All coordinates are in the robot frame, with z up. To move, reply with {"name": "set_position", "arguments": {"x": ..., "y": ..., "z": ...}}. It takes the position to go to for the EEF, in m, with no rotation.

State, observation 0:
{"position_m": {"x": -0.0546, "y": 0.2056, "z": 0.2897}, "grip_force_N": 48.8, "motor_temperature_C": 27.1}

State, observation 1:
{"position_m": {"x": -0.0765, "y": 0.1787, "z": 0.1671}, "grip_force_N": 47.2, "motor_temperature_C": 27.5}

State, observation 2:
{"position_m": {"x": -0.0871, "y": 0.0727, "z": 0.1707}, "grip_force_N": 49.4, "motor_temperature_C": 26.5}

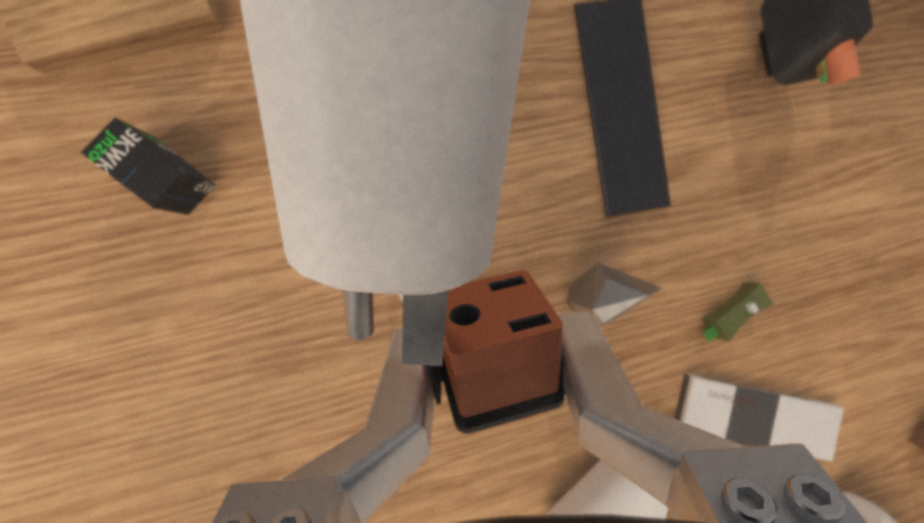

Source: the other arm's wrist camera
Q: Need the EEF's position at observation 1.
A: {"x": -0.0765, "y": 0.1787, "z": 0.1671}

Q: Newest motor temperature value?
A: 26.5 C
